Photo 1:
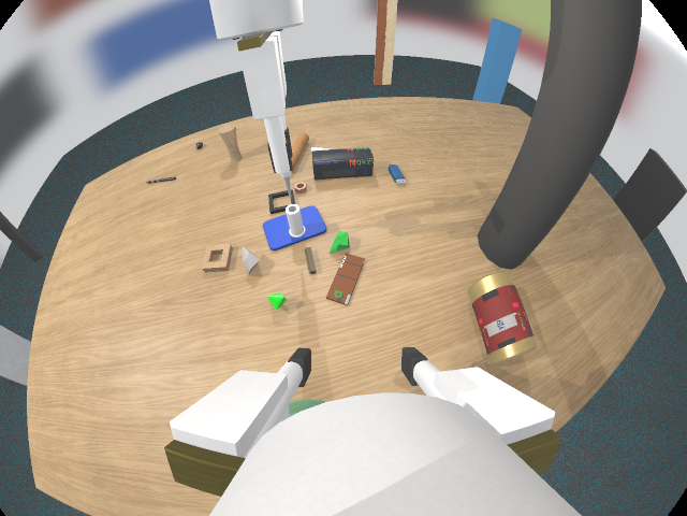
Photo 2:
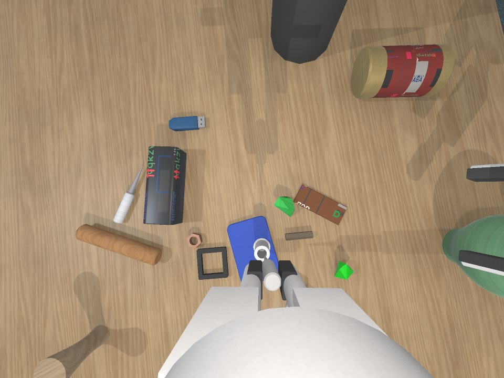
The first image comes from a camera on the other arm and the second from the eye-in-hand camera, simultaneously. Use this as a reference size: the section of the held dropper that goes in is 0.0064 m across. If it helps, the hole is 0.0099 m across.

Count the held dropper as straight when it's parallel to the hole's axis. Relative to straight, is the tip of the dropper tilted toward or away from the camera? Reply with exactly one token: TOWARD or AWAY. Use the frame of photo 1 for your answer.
AWAY

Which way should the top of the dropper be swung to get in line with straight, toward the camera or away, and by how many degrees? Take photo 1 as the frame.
Away from the camera, 3°

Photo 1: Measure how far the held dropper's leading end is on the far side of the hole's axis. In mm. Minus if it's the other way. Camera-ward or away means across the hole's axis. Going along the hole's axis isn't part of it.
-3

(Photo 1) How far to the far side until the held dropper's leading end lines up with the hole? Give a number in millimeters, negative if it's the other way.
3

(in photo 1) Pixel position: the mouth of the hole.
(292, 208)

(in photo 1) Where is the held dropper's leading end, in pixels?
(291, 200)

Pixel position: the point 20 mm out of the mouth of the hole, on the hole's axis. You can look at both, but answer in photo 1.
(289, 196)

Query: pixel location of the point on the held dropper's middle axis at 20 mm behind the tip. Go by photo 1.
(288, 187)

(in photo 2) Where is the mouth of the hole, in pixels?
(262, 253)

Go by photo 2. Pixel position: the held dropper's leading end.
(264, 256)

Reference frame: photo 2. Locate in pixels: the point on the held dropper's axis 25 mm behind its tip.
(266, 262)

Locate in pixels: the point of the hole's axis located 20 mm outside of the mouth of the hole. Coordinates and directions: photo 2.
(262, 258)

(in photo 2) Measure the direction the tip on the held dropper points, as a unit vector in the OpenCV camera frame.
[-0.01, 0.09, 1.00]

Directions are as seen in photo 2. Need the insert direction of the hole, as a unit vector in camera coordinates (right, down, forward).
[0.04, 0.08, 1.00]

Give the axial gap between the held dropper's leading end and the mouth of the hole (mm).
16

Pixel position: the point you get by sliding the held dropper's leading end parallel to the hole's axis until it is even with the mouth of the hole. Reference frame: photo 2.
(264, 252)

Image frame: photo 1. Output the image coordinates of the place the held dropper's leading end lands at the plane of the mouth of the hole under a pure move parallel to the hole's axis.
(293, 210)
